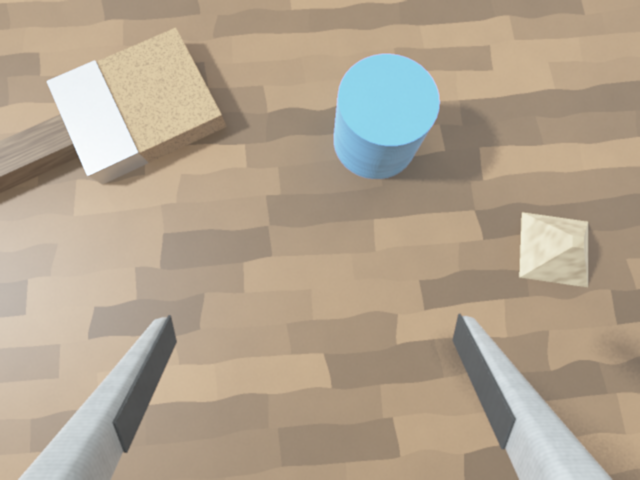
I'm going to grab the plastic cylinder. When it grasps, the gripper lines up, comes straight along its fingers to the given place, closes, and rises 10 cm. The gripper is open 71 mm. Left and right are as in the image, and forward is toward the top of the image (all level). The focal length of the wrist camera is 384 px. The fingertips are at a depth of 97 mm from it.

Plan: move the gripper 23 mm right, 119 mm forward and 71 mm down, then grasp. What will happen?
It's held firmly, and lifts cleanly.
